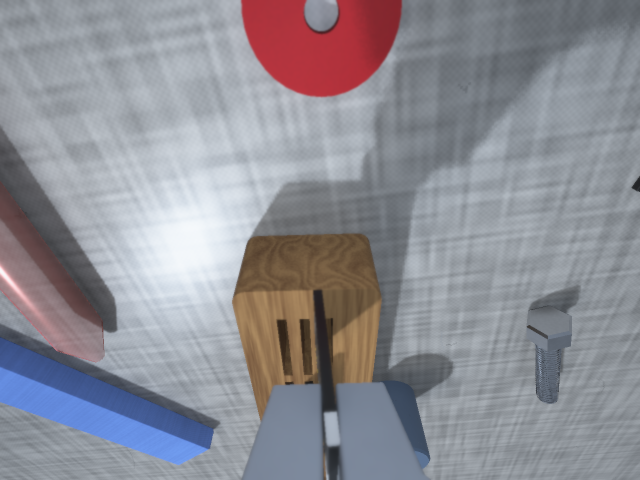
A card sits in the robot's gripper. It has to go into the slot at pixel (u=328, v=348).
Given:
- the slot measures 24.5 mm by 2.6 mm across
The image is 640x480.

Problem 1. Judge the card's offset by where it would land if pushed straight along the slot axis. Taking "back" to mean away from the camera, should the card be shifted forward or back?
back

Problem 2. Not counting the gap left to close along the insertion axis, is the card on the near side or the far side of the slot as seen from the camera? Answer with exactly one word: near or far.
near

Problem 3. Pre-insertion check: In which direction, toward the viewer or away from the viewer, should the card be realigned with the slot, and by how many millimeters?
Away from the viewer, 13.8 mm

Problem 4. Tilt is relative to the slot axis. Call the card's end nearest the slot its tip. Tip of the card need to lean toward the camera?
No

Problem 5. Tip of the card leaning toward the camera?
Yes

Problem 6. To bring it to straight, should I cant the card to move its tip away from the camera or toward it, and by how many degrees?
Tip away from the camera, 5°

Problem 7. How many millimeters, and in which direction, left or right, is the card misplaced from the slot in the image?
2.3 mm, left

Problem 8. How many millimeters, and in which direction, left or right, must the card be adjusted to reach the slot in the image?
2.3 mm, right

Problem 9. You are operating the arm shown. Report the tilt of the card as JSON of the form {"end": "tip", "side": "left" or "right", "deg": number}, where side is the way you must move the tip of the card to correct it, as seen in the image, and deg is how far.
{"end": "tip", "side": "right", "deg": 4}
